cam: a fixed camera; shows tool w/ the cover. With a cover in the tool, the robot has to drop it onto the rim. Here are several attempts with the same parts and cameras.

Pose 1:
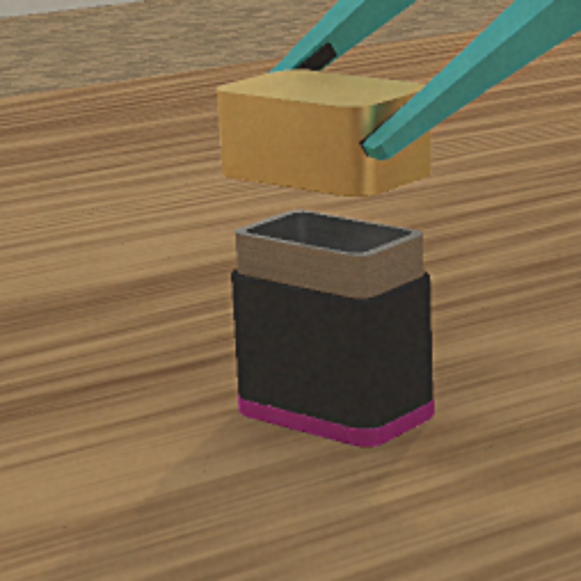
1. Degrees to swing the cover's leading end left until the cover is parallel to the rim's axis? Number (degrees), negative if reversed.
0
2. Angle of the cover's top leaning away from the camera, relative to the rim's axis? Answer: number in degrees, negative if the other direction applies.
0
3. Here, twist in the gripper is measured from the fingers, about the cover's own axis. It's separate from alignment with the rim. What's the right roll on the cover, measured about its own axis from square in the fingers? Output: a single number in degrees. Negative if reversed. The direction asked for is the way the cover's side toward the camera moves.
20
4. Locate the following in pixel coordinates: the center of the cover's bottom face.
(326, 173)
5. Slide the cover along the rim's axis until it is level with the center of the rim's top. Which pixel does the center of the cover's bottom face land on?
(328, 231)

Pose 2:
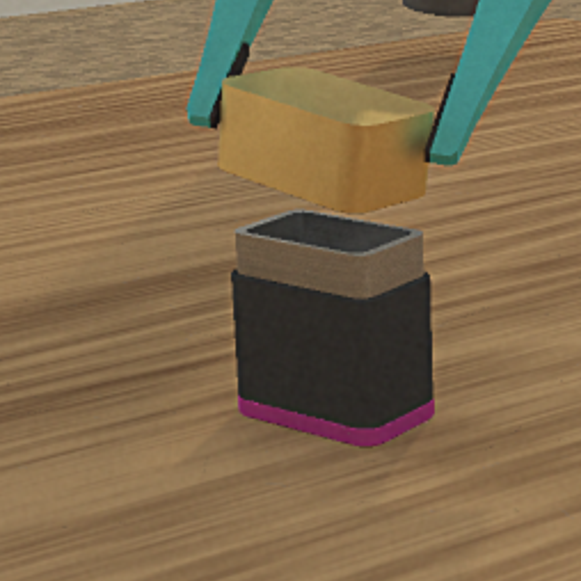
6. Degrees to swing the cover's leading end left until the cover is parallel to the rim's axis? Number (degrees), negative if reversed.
-7
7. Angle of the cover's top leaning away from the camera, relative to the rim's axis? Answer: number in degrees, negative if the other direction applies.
-3
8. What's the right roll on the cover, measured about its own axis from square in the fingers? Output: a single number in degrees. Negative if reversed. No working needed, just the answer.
-26
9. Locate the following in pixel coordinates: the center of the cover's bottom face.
(320, 179)
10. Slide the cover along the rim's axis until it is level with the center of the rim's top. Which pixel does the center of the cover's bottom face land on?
(323, 233)

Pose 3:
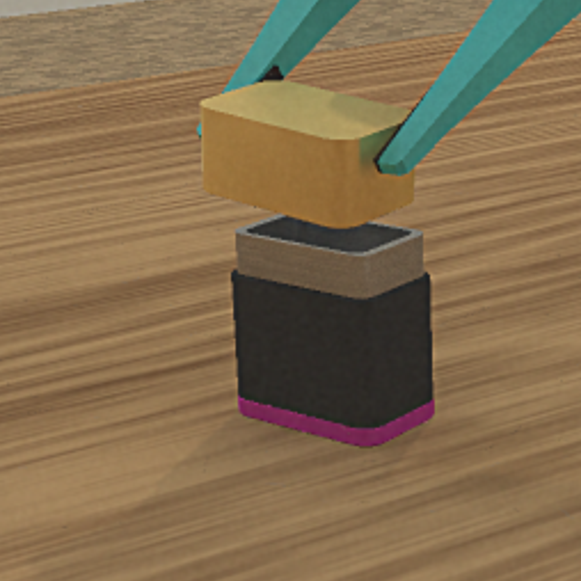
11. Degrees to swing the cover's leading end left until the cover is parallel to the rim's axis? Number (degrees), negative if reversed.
-3
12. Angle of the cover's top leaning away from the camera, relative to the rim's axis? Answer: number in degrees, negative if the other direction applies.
-4
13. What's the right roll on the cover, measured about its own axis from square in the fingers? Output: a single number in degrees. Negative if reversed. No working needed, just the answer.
0
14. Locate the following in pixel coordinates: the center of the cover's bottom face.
(307, 193)
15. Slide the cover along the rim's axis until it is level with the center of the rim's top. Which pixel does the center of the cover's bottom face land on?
(309, 238)

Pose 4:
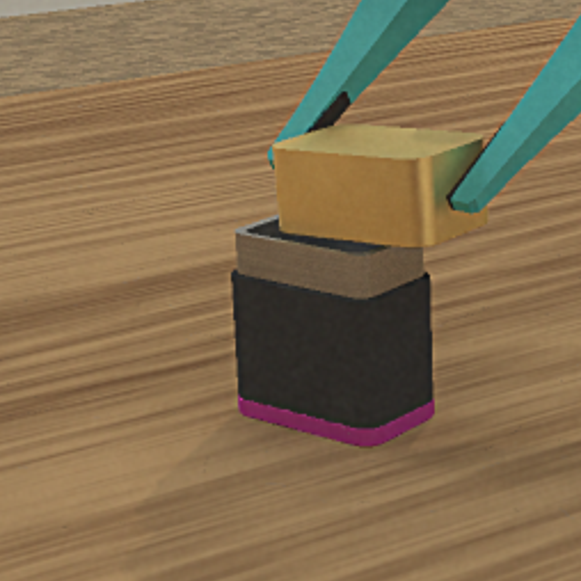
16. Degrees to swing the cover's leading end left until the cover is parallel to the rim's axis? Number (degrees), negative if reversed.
2
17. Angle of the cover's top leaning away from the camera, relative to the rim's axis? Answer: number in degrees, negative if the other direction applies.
2
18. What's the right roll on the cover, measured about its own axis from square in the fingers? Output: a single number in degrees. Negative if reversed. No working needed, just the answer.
0
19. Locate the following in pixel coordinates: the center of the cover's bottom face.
(383, 225)
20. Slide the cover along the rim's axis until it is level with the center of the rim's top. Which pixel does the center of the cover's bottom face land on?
(383, 231)

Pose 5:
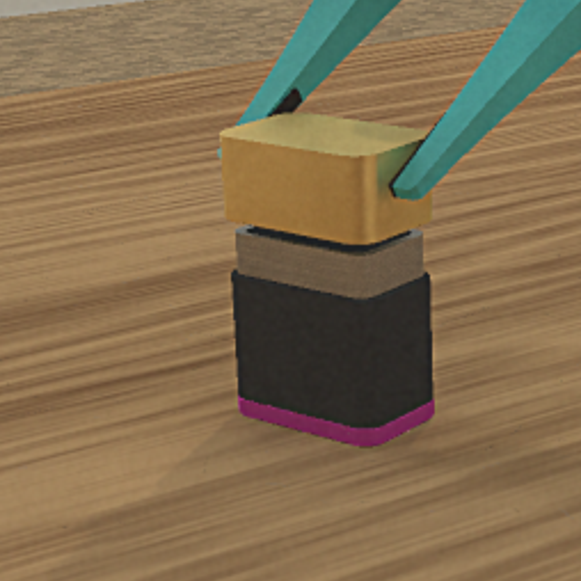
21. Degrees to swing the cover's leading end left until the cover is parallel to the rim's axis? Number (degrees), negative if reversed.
0
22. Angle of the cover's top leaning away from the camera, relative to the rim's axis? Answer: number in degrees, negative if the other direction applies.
0
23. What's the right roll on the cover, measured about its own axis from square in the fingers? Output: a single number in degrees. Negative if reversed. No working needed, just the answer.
1
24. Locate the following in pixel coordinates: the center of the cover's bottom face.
(327, 218)
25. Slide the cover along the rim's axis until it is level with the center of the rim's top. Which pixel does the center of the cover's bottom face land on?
(328, 231)

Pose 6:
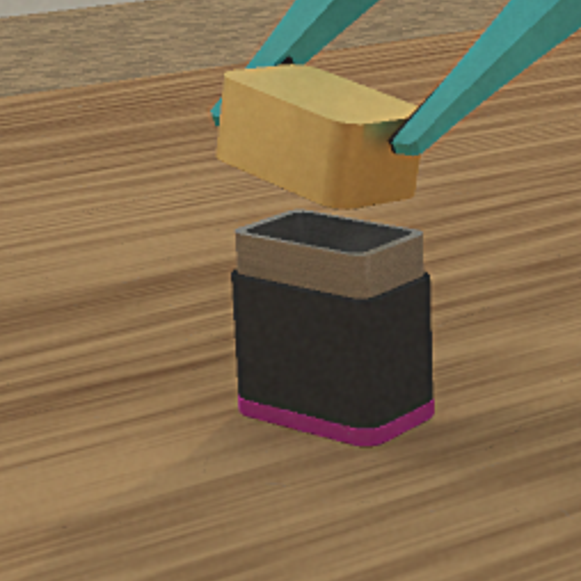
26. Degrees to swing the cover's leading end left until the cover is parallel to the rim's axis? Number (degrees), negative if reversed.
-9
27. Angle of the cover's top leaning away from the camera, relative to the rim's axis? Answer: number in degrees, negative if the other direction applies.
-3
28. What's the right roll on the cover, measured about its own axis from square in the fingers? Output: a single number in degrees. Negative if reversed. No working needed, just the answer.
-6
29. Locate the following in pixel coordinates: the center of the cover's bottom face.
(314, 175)
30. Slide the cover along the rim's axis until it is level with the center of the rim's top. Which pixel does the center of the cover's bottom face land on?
(316, 221)

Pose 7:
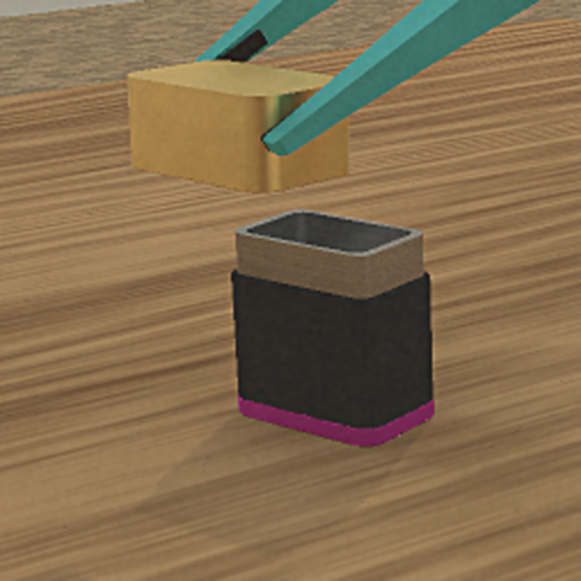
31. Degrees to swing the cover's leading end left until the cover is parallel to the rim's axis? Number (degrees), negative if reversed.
-1
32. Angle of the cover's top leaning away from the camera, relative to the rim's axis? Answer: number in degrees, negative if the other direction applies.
2
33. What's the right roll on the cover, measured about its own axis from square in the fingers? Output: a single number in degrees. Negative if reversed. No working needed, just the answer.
20
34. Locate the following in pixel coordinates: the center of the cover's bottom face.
(239, 169)
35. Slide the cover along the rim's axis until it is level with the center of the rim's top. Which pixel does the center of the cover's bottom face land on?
(244, 261)
